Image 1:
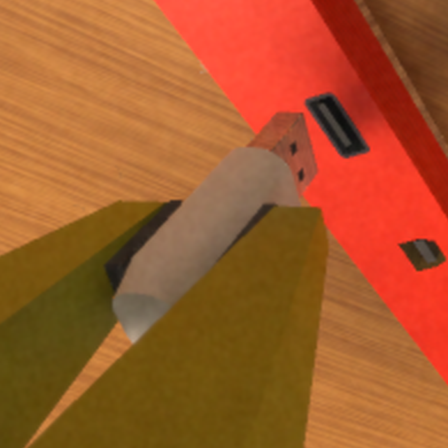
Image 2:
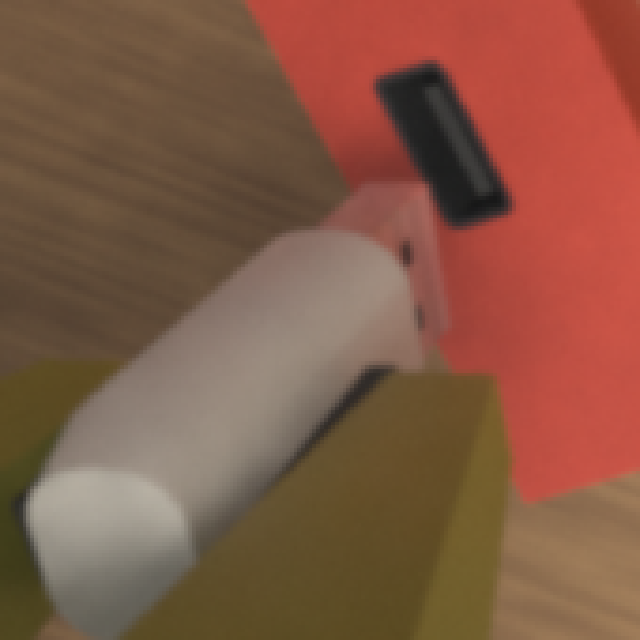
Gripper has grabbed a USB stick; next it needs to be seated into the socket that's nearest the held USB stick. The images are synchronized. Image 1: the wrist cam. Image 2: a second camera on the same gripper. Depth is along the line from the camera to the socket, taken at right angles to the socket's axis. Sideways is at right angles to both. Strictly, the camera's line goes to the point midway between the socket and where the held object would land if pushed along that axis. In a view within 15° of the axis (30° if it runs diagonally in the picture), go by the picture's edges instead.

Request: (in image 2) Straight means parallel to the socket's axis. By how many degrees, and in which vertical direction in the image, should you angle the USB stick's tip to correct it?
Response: 2° down

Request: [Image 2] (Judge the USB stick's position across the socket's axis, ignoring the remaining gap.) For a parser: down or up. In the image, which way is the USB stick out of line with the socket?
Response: down

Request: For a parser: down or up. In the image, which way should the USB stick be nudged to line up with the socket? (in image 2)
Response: up

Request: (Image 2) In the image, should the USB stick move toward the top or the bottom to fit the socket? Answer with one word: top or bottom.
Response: top

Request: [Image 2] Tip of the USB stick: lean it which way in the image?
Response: Right

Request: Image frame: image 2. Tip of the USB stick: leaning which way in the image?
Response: Left

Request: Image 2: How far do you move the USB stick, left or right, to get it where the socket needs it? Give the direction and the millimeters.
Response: 1.4 mm left

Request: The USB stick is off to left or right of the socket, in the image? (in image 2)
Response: Right

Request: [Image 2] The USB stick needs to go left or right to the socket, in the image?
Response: Left

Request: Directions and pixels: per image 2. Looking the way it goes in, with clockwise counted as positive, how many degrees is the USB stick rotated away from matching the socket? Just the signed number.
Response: +20

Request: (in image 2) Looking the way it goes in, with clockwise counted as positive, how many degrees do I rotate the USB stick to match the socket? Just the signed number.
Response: -20

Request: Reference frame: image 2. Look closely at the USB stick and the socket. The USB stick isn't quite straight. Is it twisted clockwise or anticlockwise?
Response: clockwise
